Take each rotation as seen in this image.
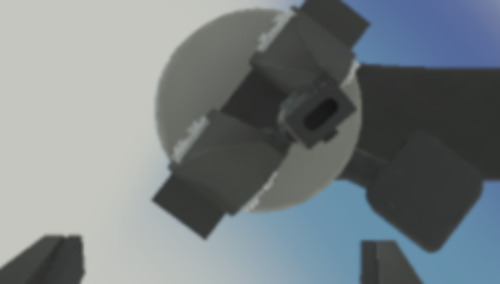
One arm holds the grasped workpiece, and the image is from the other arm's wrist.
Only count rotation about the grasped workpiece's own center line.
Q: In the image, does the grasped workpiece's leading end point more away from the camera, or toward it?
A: toward
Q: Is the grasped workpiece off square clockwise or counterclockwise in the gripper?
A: clockwise
